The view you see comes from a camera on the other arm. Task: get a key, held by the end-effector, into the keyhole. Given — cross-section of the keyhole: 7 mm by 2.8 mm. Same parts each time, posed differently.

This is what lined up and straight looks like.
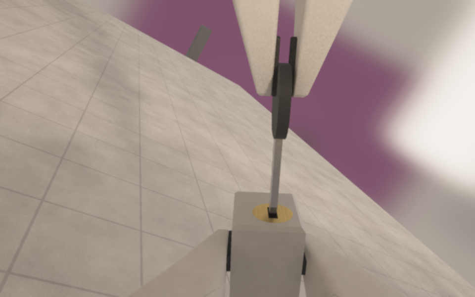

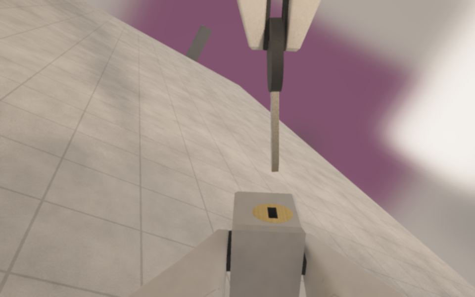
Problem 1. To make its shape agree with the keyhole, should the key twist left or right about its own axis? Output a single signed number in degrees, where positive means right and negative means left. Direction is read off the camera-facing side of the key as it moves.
-0.4
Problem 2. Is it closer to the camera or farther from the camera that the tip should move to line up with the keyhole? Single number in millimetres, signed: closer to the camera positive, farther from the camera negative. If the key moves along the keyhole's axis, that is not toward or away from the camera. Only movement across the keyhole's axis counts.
3.4
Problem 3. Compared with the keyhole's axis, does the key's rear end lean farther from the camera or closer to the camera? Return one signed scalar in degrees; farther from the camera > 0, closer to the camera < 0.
5.6
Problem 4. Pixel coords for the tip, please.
[274, 171]
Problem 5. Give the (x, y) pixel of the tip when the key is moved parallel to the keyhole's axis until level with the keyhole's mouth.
[272, 207]
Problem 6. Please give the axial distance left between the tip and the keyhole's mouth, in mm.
12.1 mm

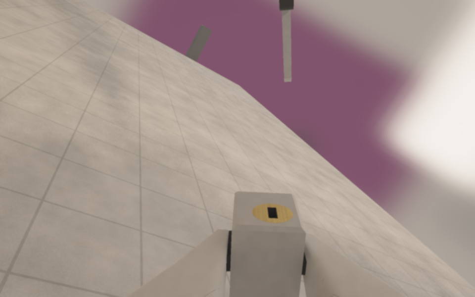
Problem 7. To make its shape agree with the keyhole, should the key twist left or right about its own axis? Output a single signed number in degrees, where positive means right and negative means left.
3.6
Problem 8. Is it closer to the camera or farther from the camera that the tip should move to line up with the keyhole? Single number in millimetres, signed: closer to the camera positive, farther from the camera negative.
5.9
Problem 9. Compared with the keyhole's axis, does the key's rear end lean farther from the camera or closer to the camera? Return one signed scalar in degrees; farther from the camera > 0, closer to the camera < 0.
-34.3
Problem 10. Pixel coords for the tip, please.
[287, 79]
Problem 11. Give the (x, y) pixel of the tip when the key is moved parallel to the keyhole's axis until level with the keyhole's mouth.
[277, 204]
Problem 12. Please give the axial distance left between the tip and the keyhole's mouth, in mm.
39.0 mm

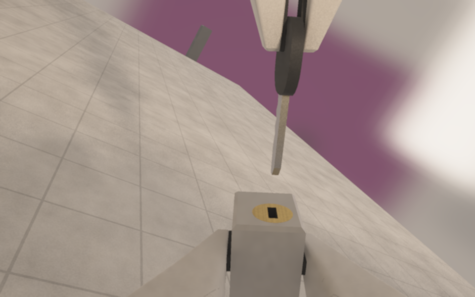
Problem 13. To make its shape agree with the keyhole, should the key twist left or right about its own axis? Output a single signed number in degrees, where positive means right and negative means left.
-5.0
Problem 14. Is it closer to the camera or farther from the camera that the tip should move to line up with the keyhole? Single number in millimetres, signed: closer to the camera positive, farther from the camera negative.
1.3
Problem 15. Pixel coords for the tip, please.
[274, 173]
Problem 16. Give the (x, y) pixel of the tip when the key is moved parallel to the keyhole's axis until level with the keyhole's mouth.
[271, 210]
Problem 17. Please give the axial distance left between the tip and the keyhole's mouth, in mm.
12.0 mm

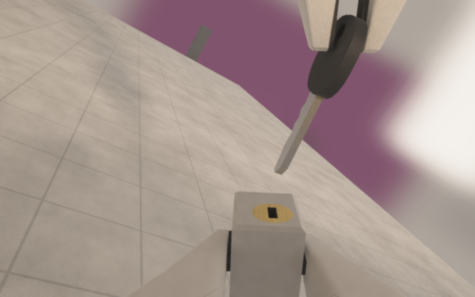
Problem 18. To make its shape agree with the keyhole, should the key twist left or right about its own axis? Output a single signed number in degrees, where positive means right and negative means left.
-5.2
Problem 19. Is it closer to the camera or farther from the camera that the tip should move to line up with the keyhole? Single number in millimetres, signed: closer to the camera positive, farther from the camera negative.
-4.5
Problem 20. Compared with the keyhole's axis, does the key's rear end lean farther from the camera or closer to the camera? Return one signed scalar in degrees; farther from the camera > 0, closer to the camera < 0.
-0.2
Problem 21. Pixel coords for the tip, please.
[277, 172]
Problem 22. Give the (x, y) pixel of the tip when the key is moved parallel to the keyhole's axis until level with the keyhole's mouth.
[273, 220]
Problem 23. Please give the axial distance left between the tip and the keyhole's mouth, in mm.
14.8 mm

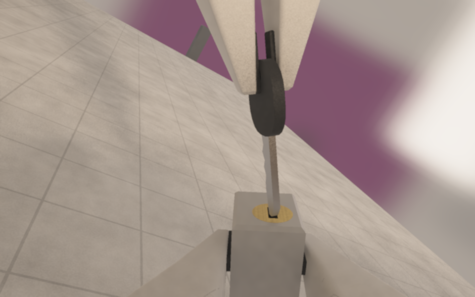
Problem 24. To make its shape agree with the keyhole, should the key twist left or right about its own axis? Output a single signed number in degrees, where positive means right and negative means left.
-17.1
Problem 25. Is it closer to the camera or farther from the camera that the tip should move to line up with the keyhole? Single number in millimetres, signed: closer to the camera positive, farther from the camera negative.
-4.4
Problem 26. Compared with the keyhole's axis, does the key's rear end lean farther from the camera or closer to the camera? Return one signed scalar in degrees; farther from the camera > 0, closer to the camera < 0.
2.9
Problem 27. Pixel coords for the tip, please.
[273, 214]
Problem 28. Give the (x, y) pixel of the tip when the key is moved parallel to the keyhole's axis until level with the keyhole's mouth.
[273, 219]
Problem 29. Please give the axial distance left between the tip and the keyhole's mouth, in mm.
1.7 mm

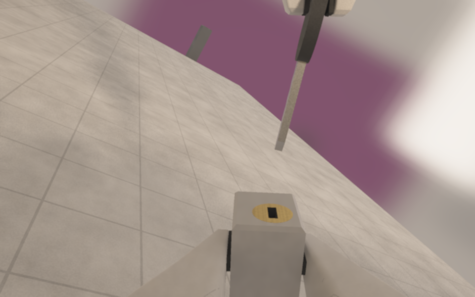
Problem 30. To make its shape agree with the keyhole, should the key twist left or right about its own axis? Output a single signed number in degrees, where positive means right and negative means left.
5.0
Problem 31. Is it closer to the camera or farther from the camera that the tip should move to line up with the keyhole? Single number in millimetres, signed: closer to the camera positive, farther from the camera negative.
-5.0
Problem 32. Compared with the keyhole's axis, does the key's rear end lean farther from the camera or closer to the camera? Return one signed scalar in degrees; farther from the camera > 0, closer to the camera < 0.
2.8
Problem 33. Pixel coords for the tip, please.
[278, 149]
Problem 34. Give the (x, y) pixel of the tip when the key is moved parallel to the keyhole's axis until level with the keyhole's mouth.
[272, 220]
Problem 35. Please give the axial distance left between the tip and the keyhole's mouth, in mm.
21.4 mm

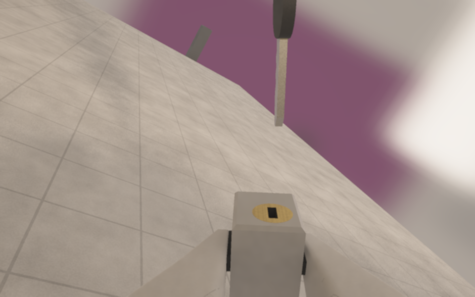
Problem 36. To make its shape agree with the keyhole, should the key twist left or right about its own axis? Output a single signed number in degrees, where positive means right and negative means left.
-2.6
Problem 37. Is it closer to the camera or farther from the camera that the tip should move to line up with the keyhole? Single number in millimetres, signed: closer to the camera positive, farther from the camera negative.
1.3
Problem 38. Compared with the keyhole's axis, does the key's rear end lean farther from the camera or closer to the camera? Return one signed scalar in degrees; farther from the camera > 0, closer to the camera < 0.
-3.3
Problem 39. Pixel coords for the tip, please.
[278, 125]
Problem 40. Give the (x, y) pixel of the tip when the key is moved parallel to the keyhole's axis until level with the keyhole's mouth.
[272, 210]
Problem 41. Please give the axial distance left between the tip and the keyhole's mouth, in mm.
26.6 mm
